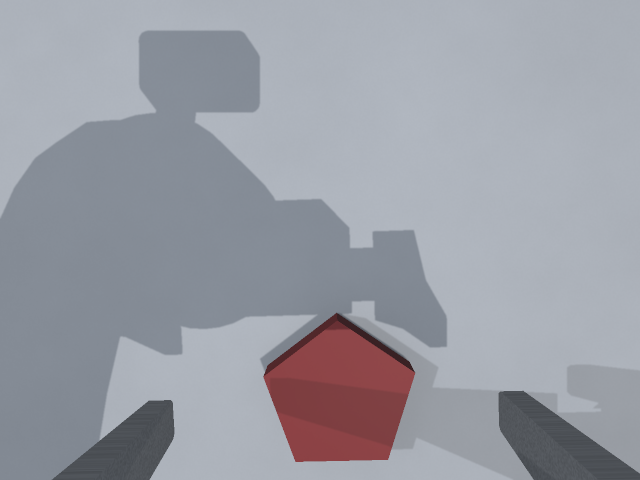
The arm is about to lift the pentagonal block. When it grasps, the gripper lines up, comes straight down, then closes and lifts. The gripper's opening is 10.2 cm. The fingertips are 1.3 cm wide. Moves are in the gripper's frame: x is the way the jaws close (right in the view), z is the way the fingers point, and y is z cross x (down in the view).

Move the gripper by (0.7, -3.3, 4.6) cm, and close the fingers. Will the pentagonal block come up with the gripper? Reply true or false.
false

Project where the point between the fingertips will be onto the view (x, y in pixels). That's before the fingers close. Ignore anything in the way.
(347, 283)

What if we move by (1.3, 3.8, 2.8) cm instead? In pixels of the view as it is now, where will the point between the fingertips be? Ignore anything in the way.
(371, 475)

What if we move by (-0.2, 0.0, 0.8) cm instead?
(329, 402)

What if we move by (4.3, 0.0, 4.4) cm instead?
(437, 361)
